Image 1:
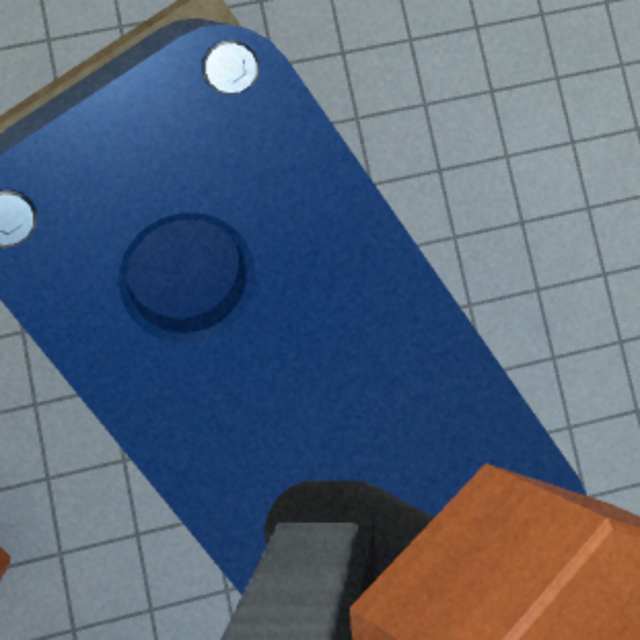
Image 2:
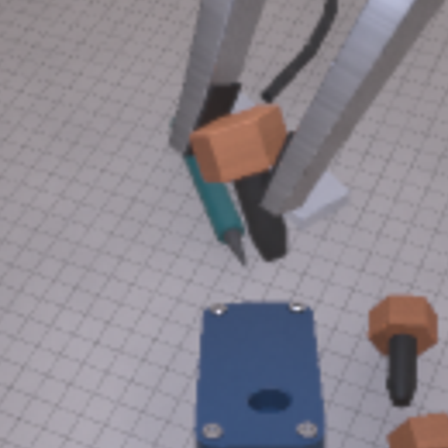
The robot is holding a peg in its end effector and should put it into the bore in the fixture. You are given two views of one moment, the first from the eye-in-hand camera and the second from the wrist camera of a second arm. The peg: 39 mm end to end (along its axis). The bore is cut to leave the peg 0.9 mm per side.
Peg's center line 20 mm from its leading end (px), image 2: (254, 189)
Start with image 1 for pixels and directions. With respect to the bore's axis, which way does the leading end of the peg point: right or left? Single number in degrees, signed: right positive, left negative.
-20
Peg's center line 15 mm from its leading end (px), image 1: (402, 583)
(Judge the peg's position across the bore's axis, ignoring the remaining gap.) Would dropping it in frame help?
No
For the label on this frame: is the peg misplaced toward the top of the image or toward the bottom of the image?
Bottom
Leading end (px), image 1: (302, 522)
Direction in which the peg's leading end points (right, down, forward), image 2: [0.32, 0.85, 0.41]
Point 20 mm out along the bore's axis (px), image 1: (205, 319)
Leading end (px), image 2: (276, 256)
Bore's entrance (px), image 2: (269, 399)
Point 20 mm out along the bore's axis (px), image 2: (268, 343)
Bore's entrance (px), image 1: (188, 278)
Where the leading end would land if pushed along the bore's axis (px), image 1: (245, 392)
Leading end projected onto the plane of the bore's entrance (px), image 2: (276, 371)
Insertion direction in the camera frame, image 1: [-0.35, -0.10, 0.93]
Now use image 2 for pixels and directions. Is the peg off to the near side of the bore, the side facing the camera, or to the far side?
far
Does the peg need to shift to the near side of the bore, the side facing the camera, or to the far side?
near
